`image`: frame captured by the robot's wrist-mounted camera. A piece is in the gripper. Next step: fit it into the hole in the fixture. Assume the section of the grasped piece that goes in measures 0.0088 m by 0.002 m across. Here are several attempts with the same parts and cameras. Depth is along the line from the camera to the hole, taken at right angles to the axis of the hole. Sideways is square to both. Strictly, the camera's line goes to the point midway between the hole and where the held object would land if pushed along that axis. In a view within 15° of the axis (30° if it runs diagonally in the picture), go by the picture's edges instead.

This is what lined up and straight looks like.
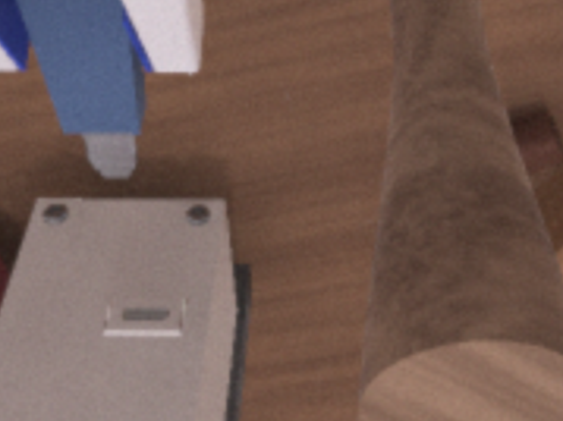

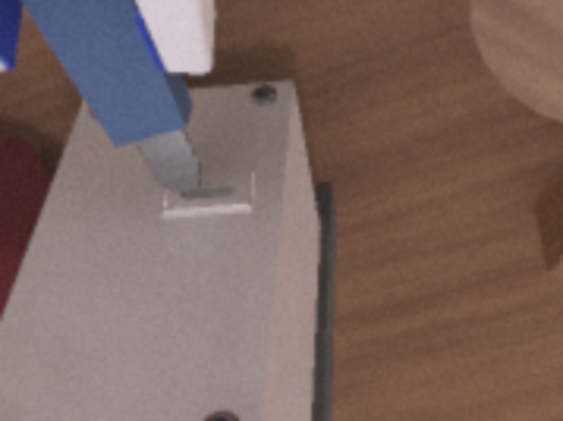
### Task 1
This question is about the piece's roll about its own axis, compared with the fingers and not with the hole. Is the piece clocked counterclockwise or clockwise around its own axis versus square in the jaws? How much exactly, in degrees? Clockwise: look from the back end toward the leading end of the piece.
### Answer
clockwise, 1.6 deg

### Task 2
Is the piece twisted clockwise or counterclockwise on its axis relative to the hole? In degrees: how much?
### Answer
counterclockwise, 0.4 deg

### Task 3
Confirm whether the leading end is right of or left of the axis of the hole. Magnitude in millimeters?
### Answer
left, 3.5 mm

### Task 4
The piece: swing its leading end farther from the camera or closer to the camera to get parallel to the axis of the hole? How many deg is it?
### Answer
farther, 10.7 deg
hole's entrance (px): x=208, y=191

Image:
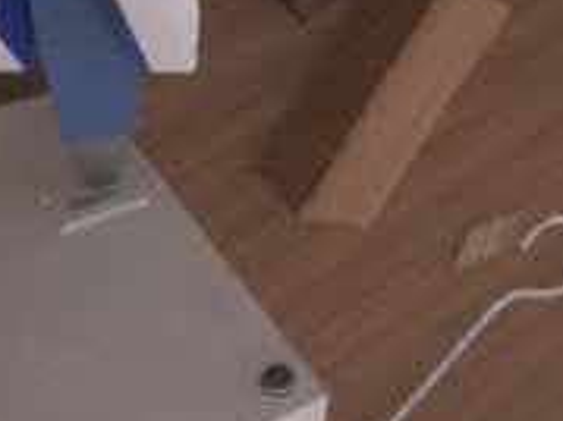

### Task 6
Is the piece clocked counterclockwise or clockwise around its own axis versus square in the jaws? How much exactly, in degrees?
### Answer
counterclockwise, 21.6 deg

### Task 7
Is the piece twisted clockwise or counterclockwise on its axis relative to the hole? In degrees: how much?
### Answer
clockwise, 13.6 deg

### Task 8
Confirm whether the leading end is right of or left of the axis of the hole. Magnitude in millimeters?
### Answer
right, 1.6 mm

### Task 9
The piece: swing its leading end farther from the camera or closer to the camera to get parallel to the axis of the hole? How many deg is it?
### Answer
farther, 1.5 deg
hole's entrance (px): x=95, y=197

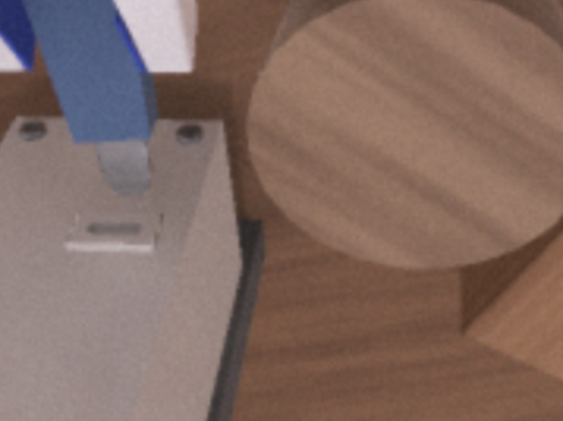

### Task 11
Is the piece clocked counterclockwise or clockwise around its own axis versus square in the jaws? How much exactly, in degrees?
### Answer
clockwise, 0.5 deg

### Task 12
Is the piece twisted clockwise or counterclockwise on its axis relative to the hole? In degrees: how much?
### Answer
counterclockwise, 4.2 deg

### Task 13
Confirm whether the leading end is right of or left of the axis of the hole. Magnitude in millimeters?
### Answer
right, 4.2 mm

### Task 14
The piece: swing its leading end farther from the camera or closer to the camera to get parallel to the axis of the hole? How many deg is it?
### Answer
farther, 6.6 deg
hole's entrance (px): x=114, y=228

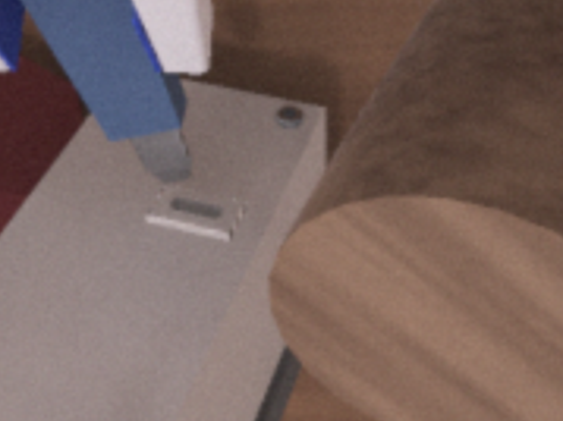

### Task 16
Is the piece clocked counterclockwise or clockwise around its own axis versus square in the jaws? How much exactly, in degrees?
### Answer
clockwise, 0.5 deg

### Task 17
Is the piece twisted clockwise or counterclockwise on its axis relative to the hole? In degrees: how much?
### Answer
counterclockwise, 16.1 deg

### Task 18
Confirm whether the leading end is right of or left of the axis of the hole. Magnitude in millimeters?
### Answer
left, 2.7 mm

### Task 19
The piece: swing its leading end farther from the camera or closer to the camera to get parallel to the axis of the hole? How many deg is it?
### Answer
farther, 7.4 deg
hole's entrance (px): x=196, y=207

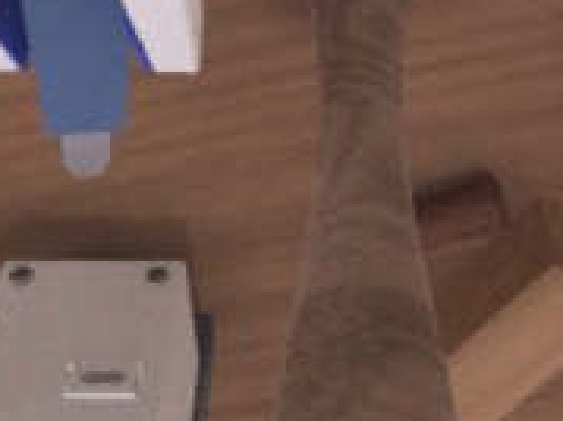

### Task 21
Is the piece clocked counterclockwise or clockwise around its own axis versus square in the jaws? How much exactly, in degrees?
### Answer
counterclockwise, 16.5 deg

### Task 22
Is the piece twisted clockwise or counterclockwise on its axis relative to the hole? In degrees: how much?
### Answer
counterclockwise, 16.5 deg

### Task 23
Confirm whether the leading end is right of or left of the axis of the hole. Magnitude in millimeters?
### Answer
right, 6.3 mm
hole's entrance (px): x=102, y=376

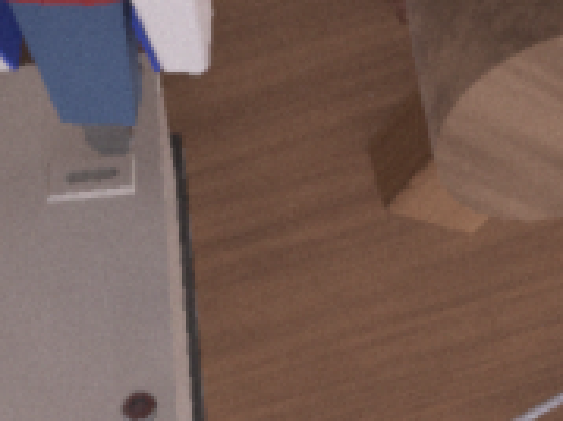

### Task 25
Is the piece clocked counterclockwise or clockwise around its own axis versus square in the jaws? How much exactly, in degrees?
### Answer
clockwise, 0.2 deg

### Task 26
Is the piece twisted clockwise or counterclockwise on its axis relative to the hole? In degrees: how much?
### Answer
clockwise, 10.3 deg

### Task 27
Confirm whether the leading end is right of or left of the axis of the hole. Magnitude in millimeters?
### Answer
right, 4.7 mm

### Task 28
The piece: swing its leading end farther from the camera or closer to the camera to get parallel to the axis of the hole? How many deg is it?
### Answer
closer, 5.7 deg
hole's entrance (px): x=90, y=174
